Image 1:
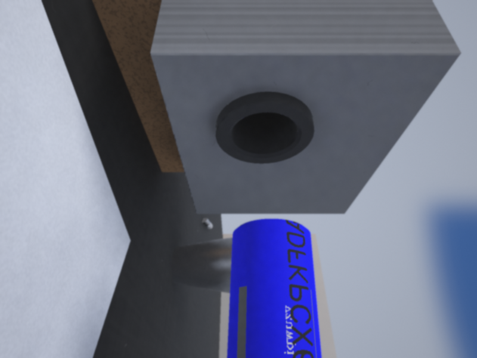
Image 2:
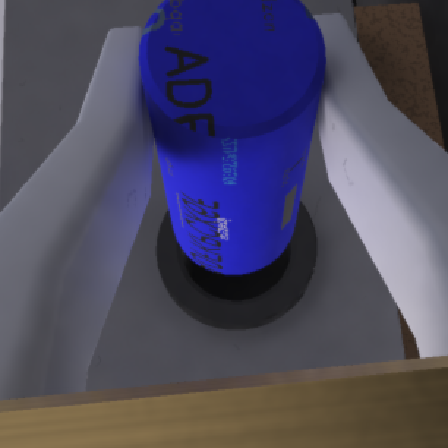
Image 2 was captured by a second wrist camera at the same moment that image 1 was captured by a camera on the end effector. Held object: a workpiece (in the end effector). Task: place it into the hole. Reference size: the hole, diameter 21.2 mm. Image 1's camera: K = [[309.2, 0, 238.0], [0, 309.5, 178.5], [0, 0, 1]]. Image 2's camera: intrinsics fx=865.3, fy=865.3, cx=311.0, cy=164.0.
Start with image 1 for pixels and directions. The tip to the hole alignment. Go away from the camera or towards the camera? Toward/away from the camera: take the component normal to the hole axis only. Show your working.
Image 1: tip at [271, 232], hole at [264, 137]
Image 2: tip at [234, 216], hole at [237, 245]
Let g be the gap along the axis, d the offset away from image 1's camera, and s the offset to the right in image 1
s ≈ 0.4 mm
In image 1 it looks 23.2 mm out along the axis: 0.79 g + 0.61 d = 23.2
In image 2 it looks 4.4 mm out along the axis: 0.3 g + 0.95 d - 0.07 s = 4.4
Solving: g = 34.1 mm, d = -6.1 mm
Answer: away
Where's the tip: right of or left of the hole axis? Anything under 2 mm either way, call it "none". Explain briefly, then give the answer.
Tip at [271, 232], hole at [264, 137]
Gap along the axis ≈ 34.0 mm
Pushed straight in, it lands at [265, 125]
Its miss has a component of 1.2 px right
Scale that way ≈ 3.24 px/mm
Offset = 1.2 / 3.24 = 0.4 mm
Answer: none
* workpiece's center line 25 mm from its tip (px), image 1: [273, 347]
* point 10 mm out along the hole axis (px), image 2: [235, 229]
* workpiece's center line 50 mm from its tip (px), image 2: [233, 54]
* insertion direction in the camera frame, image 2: [-0.05, 0.38, 0.92]
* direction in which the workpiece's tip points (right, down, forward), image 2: [-0.08, 0.39, 0.92]
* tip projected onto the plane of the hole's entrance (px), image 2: [240, 275]
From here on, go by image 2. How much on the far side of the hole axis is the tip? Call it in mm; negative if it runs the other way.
-6.0
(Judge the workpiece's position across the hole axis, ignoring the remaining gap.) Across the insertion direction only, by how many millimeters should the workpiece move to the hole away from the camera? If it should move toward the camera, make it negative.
+6.0 mm
